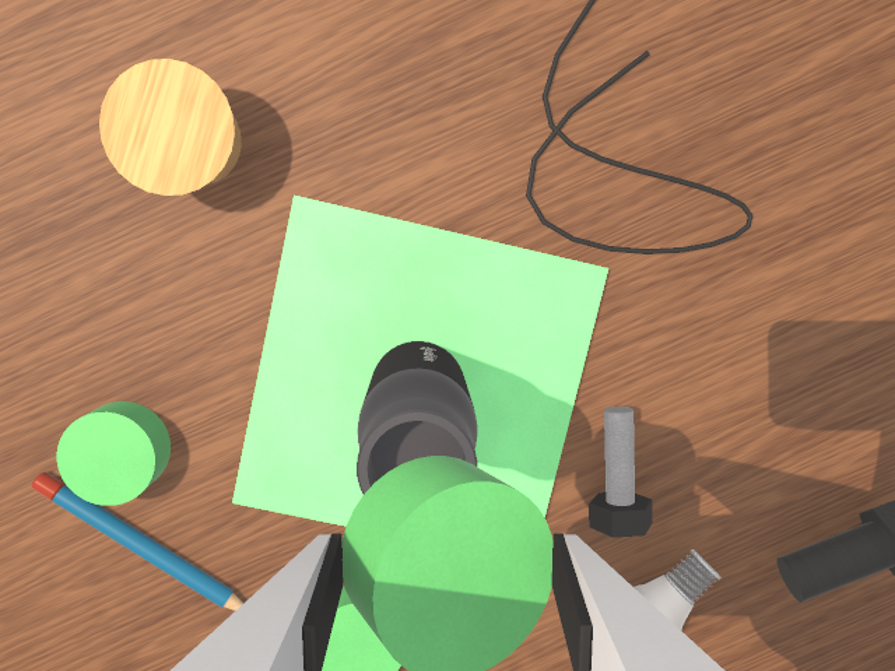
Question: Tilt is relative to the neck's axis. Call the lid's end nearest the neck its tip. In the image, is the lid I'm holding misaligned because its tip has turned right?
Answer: No

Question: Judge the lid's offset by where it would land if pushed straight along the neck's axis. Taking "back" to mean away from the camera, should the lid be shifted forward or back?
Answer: forward

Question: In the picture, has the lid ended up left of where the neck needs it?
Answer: No

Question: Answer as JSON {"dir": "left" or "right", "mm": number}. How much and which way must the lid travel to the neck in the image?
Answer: {"dir": "left", "mm": 2.4}

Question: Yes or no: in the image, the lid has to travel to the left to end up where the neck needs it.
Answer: Yes
